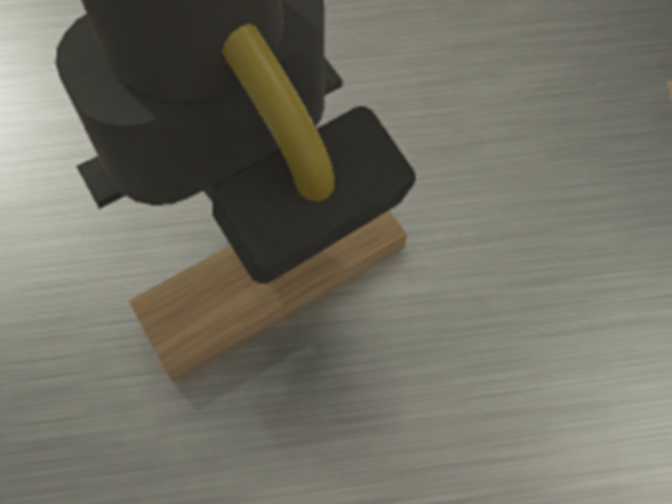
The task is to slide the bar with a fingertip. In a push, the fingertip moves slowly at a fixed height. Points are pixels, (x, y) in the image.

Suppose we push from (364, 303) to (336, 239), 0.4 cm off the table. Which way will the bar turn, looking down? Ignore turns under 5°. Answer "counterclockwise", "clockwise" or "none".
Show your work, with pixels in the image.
In the image, it goes mostly up.
The center of mass is at (271, 273).
The push's line passes right of the center of mass.
Pushing up, right of the center of mass, turns it counterclockwise.
Answer: counterclockwise
